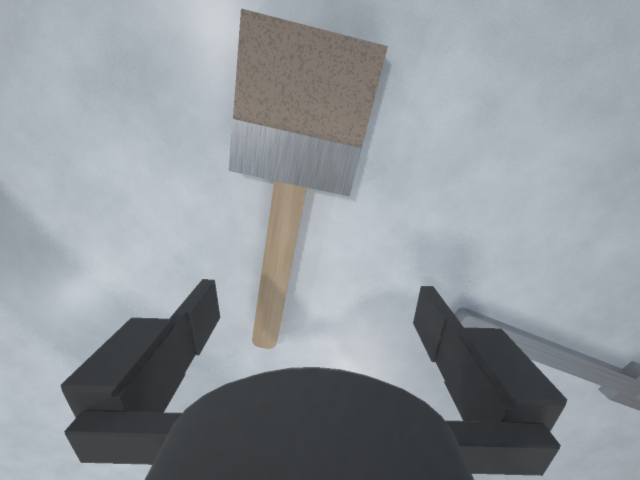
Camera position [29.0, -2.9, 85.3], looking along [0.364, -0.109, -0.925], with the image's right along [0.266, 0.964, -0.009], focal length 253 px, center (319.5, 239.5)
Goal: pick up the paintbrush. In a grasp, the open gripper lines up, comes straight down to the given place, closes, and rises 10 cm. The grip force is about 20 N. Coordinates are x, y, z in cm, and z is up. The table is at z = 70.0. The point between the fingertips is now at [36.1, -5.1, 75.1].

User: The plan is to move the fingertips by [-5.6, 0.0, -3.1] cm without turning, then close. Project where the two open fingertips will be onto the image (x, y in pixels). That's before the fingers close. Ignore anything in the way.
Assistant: [196, 176] and [381, 182]

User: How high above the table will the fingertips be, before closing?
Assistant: 2.0 cm

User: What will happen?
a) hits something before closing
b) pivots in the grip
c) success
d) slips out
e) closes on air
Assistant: e
